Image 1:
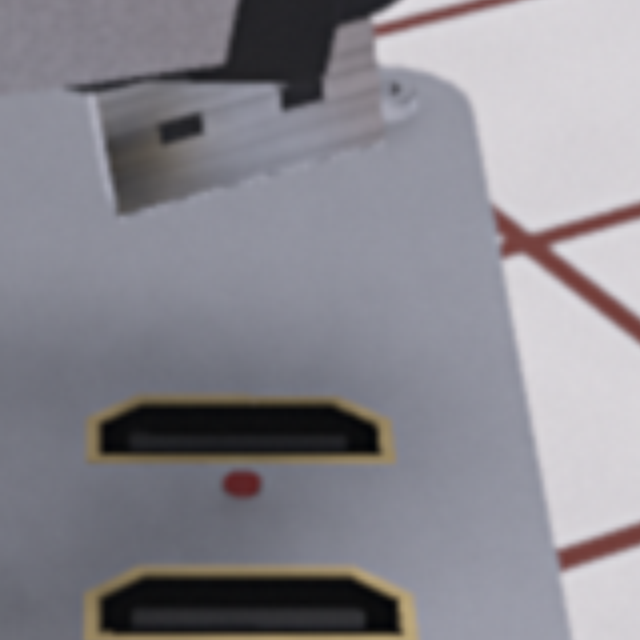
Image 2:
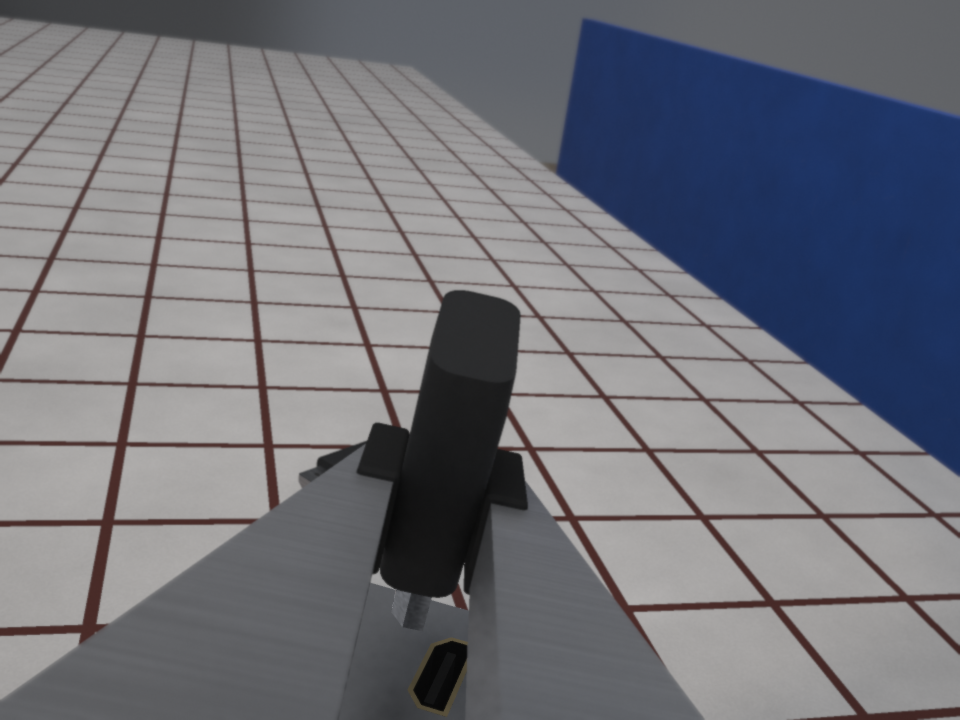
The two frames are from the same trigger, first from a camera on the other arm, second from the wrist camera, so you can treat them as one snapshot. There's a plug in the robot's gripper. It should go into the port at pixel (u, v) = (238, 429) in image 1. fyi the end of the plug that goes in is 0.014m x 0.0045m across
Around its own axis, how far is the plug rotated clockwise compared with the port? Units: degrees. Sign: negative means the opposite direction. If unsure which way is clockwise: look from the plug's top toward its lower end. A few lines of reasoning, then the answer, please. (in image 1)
Across its lower end, its midline runs from (107, 196) to (373, 121)
Matched to the port, that would run from (104, 179) to (378, 139)
So it's rolled about 13° anticlockwise
Answer: -13
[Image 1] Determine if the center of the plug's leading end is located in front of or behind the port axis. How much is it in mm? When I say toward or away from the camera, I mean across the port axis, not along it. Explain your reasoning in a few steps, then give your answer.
Image 1: lower end at (240, 159), port at (238, 429)
Image 2: lower end at (412, 589), port at (441, 672)
Let g be the gap along the axis, d the offset away from image 1's camera, and s the offset to the right in image 1
s ≈ -0.5 mm
In image 1 it looks 13.4 mm out along the axis: 0.84 g + 0.54 d = 13.4
In image 2 it looks -5.6 mm across the axis (right is positive): -0.97 d + 0.25 s = -5.6
Solving: g = 12.3 mm, d = 5.6 mm
Answer: behind, 5.6 mm
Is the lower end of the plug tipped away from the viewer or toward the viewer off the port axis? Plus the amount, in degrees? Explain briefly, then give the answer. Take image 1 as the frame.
If it were straight, the plug would be seen about 62° from end-on
It's seen about 55° from end-on
Its top leans 62 - 55 = 7° toward the viewer, so its lower end points away from the viewer
Answer: away, 7 degrees
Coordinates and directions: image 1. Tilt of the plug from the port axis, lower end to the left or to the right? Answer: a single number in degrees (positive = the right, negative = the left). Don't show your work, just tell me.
9
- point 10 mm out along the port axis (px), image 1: (246, 257)
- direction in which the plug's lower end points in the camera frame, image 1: [0.17, 0.63, 0.76]
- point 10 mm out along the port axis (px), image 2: (450, 614)
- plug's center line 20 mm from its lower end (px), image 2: (440, 479)
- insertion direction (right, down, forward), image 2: [-0.14, 0.92, 0.37]
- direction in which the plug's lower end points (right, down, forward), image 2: [-0.21, 0.81, 0.54]
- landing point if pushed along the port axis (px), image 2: (402, 662)
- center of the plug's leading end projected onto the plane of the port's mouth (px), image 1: (231, 370)
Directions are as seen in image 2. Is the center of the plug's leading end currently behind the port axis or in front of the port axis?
behind
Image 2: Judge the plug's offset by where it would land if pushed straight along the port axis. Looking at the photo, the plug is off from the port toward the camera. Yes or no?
No
